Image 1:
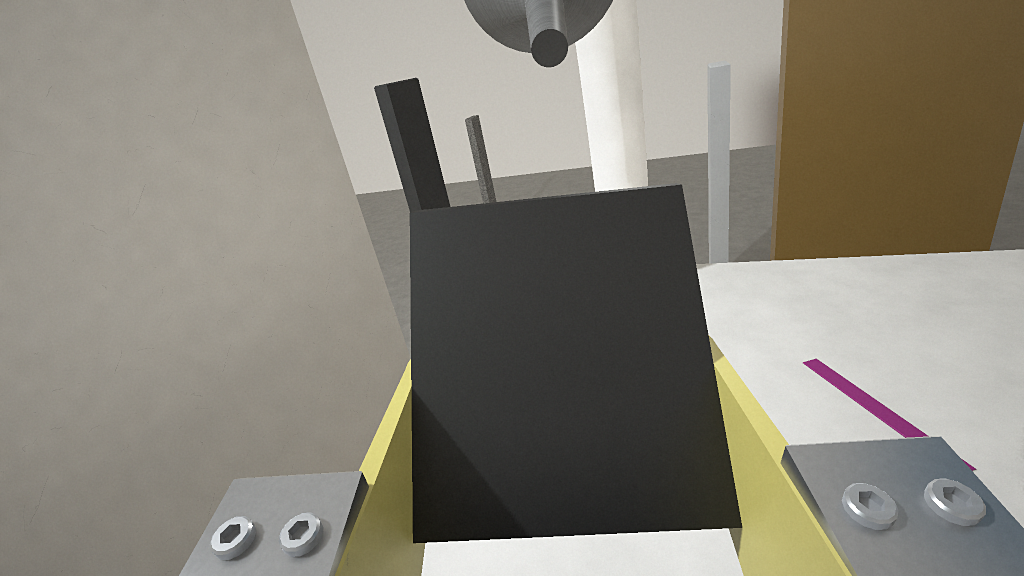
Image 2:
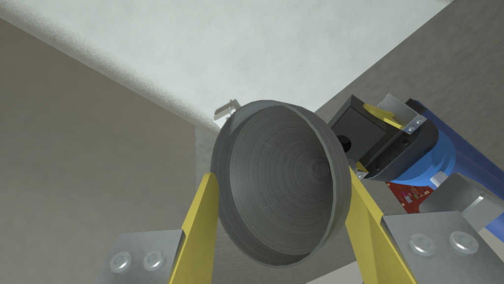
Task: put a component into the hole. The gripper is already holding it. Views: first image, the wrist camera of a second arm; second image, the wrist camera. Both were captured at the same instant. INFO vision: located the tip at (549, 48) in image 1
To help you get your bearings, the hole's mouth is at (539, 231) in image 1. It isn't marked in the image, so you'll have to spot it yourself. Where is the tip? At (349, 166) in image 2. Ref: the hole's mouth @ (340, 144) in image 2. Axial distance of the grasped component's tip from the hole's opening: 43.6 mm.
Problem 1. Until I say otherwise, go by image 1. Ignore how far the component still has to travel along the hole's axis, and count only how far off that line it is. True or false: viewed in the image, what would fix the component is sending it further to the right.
False
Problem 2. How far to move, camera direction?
4.2 mm away from the camera.
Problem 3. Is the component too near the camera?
Yes
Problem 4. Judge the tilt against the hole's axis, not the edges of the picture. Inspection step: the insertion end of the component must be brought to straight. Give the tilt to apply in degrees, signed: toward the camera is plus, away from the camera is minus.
-27°
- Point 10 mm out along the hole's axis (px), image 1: (535, 190)
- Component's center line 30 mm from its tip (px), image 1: (544, 4)
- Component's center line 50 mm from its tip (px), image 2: (300, 174)
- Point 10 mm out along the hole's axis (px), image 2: (339, 149)
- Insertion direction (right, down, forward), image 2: [0.40, -0.32, 0.86]
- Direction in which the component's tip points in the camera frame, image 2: [0.70, 0.01, 0.71]
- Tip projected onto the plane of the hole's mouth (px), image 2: (351, 142)
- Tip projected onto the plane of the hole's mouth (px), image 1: (567, 221)
